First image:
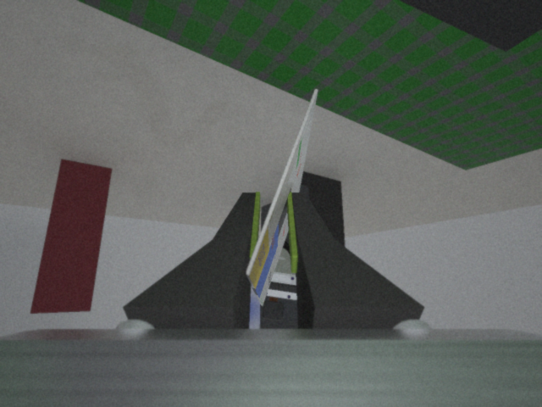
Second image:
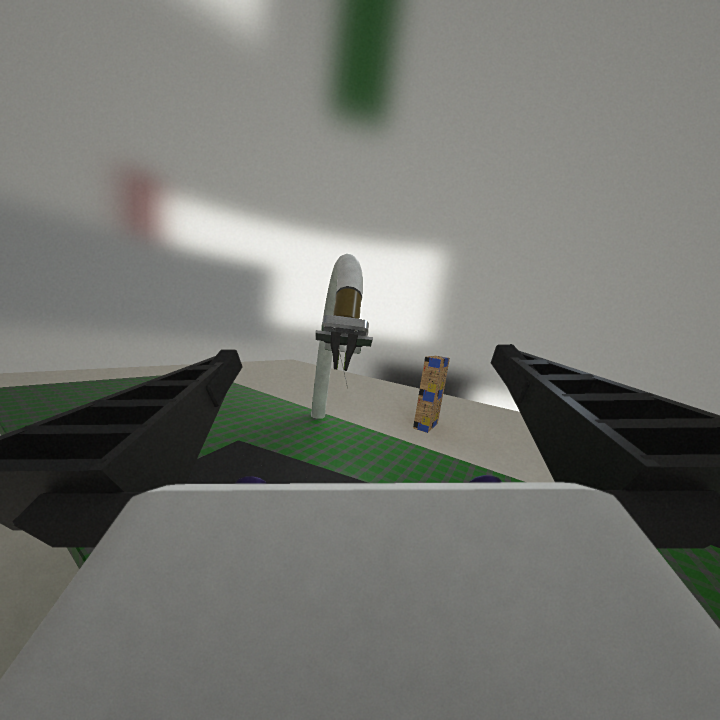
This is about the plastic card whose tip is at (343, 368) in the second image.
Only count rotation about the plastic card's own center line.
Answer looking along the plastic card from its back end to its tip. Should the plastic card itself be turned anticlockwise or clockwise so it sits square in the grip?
Anticlockwise
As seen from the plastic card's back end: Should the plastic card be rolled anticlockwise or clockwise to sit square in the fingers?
Anticlockwise
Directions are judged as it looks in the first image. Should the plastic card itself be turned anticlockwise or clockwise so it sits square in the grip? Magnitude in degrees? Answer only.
19.1° anticlockwise
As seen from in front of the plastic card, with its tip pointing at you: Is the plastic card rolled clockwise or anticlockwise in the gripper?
Anticlockwise
